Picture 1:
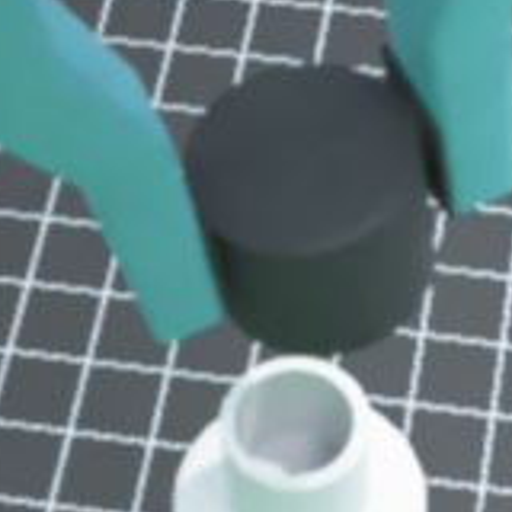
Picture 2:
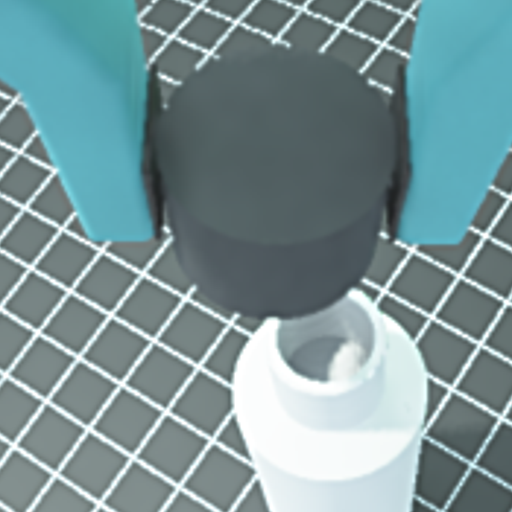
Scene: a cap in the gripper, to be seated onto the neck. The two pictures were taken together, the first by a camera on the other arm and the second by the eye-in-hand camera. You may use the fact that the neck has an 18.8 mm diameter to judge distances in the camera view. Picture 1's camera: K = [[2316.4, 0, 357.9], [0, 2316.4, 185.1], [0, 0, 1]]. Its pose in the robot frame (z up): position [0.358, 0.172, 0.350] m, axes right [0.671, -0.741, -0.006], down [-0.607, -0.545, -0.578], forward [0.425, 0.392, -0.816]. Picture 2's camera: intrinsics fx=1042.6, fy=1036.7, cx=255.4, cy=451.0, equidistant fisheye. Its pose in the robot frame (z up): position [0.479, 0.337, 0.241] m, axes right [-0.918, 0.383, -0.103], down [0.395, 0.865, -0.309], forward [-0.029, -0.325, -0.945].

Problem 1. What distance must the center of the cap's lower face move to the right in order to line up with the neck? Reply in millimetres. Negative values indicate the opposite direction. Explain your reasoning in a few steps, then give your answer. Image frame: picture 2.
Lower end at (274, 226), neck at (325, 336)
Gap along the axis ≈ 33.2 mm
Pushed straight on, it lands at (293, 336)
Its miss has a component of 31.3 px to the left
Scale that way ≈ 6.58 px/mm
Offset = 31.3 / 6.58 = 4.8 mm
Answer: 4.8

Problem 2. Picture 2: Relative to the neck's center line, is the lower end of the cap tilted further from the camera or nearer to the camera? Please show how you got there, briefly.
If it were straight, the cap would be seen about 31° from end-on
It's seen about 28° from end-on
Its tail end leans 31 - 28 = 3° nearer to the camera, so its lower end points further from the camera
Answer: Further

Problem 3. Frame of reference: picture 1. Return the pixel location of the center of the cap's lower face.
(325, 262)

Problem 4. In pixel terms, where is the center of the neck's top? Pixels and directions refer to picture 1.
(294, 421)

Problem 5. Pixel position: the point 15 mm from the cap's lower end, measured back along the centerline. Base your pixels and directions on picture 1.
(307, 186)

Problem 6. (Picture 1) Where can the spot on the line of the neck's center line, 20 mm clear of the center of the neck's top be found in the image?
(289, 337)

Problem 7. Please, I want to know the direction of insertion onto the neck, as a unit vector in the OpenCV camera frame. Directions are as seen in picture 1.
[0.01, 0.58, 0.82]

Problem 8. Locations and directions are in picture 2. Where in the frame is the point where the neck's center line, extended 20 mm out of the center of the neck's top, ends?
(318, 275)

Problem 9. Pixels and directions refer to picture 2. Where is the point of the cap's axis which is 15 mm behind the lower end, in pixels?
(275, 164)

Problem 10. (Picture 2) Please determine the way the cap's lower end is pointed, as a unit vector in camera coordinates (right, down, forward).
[0.01, 0.26, 0.97]

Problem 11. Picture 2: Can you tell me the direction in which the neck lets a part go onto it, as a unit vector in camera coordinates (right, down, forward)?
[0.10, 0.31, 0.95]

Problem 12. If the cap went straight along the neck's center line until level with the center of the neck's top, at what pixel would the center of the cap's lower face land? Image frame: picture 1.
(330, 408)
